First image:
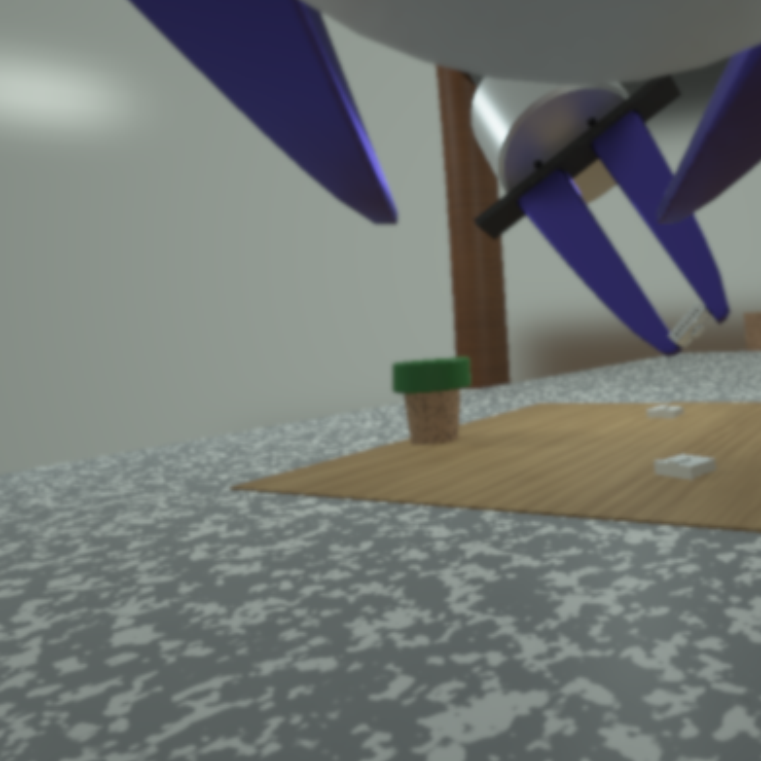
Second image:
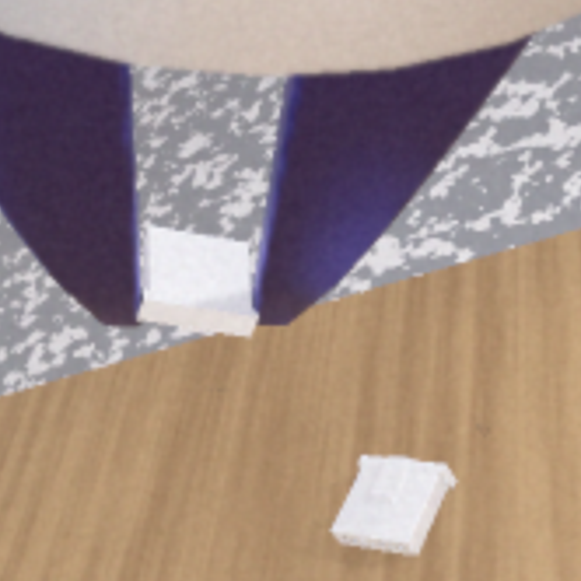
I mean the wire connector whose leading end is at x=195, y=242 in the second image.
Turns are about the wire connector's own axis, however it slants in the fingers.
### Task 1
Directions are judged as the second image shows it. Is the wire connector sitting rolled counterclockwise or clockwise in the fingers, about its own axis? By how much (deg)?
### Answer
14° clockwise

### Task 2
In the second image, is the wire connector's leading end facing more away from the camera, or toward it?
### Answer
away
